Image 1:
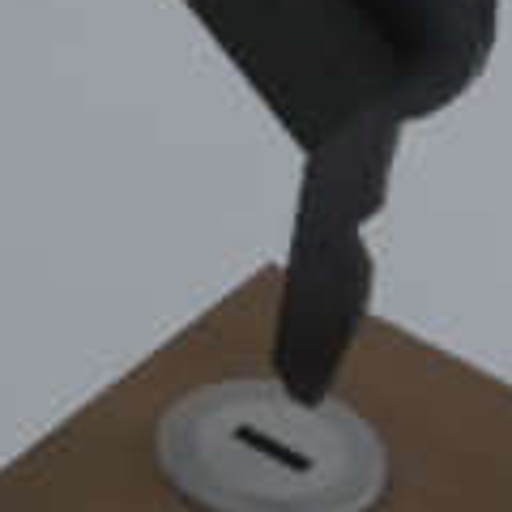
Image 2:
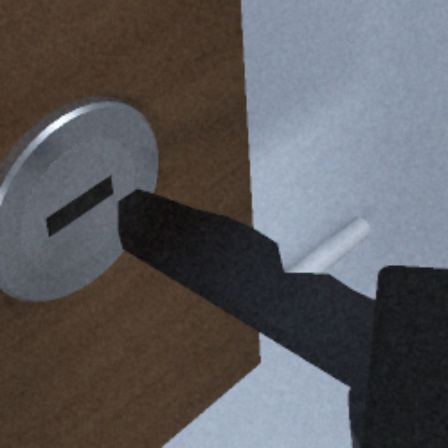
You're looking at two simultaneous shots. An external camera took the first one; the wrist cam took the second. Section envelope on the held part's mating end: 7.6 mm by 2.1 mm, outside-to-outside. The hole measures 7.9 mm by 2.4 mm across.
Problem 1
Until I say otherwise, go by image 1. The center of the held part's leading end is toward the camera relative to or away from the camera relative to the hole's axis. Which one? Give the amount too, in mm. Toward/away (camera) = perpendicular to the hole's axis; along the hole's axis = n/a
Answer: away, 1.3 mm
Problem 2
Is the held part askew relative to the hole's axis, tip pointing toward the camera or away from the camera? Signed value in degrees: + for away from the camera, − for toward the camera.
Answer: -5
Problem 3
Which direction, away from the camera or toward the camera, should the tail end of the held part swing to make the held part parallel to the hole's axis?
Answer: toward
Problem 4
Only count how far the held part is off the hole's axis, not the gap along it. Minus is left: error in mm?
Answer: 2.4 mm
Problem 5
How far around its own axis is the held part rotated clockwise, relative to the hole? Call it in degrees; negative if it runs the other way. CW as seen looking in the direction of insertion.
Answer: -1
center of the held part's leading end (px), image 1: (307, 399)
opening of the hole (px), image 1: (272, 448)
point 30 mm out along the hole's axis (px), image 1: (318, 179)
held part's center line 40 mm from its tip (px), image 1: (378, 5)
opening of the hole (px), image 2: (80, 205)
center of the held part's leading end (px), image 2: (130, 203)
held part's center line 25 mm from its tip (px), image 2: (335, 324)
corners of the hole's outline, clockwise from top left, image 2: (45, 218), (110, 174), (113, 193), (48, 237)
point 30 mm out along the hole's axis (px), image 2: (330, 361)
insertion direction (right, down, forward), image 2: [-0.82, -0.46, 0.35]
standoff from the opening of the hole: 5.2 mm
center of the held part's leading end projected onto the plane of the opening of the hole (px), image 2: (89, 179)
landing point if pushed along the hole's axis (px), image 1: (299, 444)
